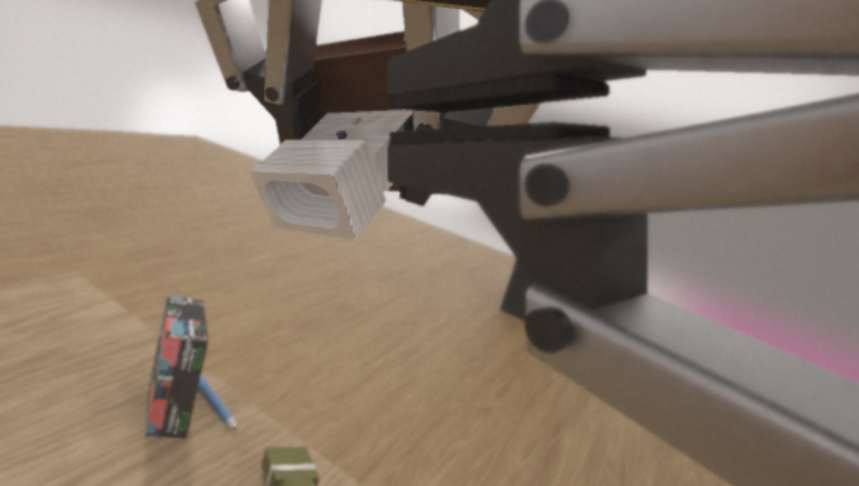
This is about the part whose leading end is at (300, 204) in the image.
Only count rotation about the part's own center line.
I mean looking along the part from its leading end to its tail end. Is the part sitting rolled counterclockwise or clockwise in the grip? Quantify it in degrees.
Counterclockwise, 18°

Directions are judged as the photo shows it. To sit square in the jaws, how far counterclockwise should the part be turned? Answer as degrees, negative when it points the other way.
-18

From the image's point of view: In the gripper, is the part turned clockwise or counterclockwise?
Counterclockwise

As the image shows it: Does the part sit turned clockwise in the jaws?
No
